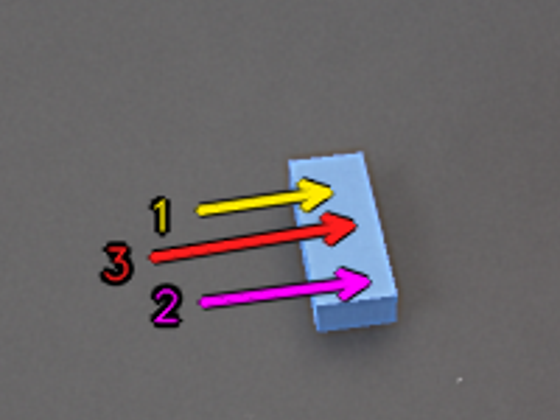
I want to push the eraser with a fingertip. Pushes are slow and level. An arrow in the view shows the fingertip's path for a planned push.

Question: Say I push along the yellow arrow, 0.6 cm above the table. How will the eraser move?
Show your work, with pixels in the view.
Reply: The push goes from [201, 210] to [326, 192].
In the view, it goes mostly right.
The center of mass is at [340, 239].
The push's line passes above the center of mass.
Pushing right, above the center of mass, turns it clockwise.
Answer: It slides, and turns clockwise by about 20° (seen from above).
